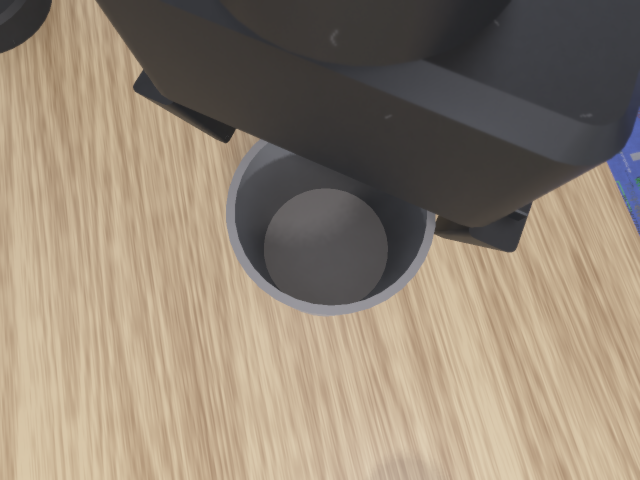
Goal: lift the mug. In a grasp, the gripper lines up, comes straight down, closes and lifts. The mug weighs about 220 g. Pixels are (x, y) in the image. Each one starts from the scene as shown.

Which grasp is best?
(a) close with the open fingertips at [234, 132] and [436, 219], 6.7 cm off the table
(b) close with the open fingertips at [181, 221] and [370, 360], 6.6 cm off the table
(a)

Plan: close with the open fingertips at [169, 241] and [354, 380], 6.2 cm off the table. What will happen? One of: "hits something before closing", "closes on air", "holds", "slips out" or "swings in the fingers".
slips out

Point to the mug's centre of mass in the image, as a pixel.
[325, 225]

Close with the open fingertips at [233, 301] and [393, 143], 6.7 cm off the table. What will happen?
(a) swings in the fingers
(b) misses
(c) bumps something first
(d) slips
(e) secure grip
e

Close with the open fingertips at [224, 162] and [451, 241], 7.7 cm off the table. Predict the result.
It's held firmly, and lifts cleanly.

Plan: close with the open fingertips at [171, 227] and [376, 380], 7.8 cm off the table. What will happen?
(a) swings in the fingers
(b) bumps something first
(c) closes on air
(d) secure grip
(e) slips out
e

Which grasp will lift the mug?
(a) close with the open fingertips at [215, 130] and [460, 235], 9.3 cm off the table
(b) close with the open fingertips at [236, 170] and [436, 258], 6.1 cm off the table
(b)

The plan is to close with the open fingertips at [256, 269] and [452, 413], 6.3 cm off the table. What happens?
A finger hits the mug on the way in.

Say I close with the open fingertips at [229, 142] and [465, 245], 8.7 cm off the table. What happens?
The fingers miss it, and close on air.
